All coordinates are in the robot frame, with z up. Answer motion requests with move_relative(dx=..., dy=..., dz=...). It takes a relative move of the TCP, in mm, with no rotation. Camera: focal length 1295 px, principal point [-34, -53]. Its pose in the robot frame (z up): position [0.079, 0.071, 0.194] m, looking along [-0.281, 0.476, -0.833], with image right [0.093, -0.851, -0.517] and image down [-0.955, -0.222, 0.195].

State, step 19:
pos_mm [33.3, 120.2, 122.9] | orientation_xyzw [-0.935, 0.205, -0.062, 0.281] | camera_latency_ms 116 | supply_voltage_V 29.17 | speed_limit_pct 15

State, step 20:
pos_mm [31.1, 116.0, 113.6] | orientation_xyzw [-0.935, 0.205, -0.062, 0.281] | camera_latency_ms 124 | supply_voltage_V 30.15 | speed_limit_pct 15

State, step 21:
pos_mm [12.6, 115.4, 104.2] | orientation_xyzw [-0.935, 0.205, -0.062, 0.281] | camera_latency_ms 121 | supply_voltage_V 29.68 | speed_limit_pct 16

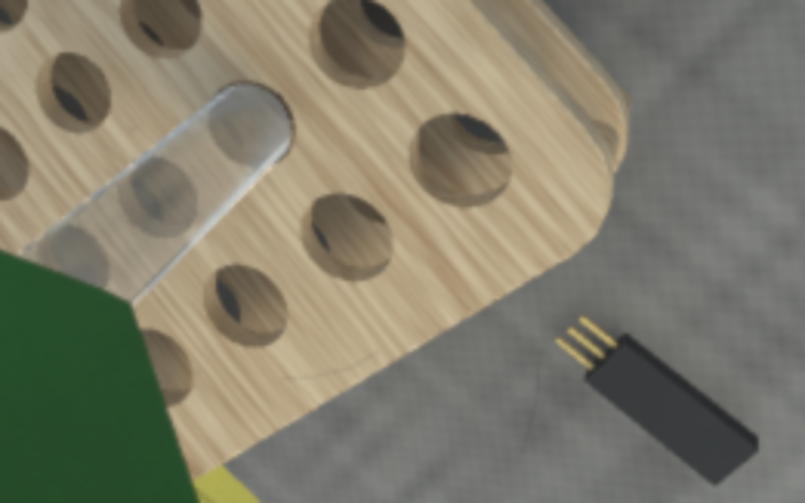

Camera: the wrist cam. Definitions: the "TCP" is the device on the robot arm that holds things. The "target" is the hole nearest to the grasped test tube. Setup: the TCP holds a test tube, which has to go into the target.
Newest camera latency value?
121 ms
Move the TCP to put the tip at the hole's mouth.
move_relative(dx=-0.2, dy=0.1, dz=-0.2)
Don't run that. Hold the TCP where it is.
move_relative(dx=0.0, dy=0.0, dz=0.0)
